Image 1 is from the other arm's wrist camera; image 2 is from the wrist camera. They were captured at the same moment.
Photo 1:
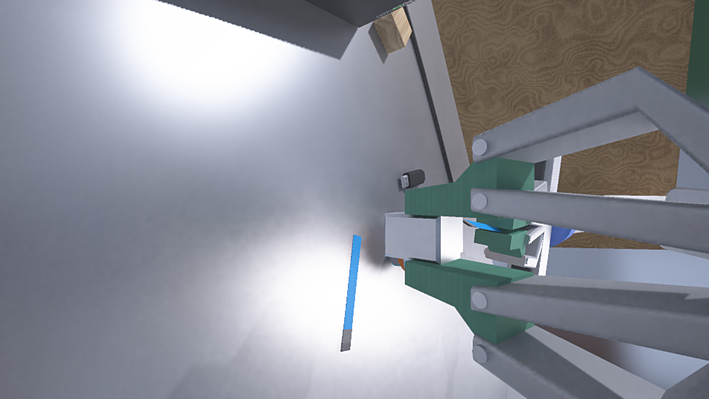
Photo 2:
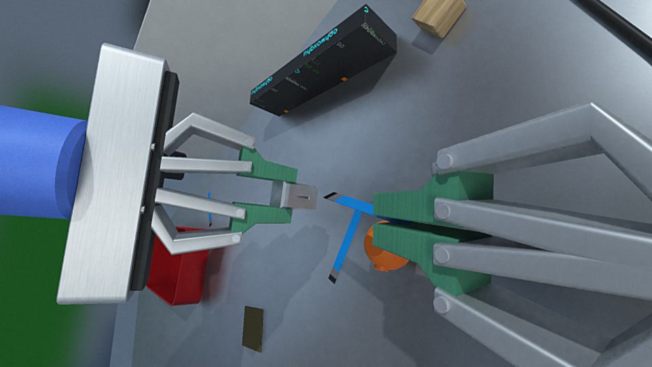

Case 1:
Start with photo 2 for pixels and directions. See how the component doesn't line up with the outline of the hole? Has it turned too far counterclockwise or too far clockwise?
counterclockwise

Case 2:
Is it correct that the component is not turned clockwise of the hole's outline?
Yes

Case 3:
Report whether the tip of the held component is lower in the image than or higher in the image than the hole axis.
Higher

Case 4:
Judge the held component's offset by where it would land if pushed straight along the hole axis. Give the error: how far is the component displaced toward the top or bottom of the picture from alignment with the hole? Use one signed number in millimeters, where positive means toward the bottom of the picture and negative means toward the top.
-3.1 mm
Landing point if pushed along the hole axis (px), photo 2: (304, 192)
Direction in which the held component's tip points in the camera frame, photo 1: [-0.66, -0.14, -0.74]
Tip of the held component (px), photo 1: (462, 221)
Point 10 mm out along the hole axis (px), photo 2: (311, 198)
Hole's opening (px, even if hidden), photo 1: (438, 232)
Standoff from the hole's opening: 26.6 mm
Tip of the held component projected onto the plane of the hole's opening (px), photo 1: (438, 225)

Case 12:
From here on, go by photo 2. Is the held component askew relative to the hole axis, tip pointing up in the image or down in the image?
Up

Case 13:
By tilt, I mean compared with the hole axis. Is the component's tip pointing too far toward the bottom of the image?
No

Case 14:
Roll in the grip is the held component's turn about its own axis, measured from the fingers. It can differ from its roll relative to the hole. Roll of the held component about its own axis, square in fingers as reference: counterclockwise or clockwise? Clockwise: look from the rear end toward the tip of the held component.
Counterclockwise

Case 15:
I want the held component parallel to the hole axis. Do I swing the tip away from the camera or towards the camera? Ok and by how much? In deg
0°
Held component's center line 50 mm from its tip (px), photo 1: (494, 228)
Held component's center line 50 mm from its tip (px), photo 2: (396, 218)
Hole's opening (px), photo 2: (303, 197)
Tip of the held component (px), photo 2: (328, 194)
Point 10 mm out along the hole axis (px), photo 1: (448, 230)
